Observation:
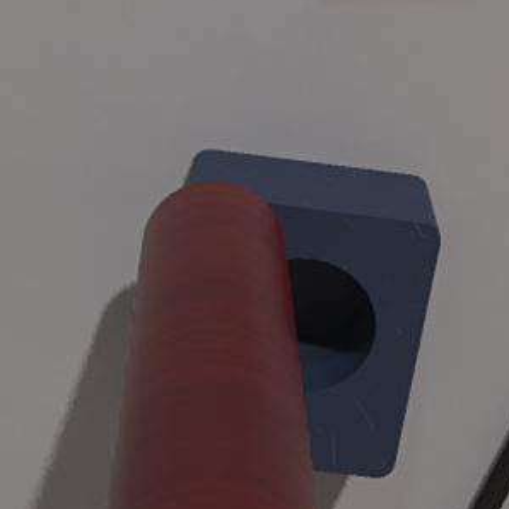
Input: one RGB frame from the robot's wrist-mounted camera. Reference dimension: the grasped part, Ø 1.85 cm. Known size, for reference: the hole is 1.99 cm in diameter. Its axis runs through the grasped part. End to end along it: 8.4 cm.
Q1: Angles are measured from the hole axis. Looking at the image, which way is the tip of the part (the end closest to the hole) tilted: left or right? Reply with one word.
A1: left

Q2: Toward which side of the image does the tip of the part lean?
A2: Left

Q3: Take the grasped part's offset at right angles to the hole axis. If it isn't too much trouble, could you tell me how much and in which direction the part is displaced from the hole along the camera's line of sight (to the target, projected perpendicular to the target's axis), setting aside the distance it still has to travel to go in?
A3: 11 mm toward the camera

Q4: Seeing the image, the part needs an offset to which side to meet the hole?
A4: The right

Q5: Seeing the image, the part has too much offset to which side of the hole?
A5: The left
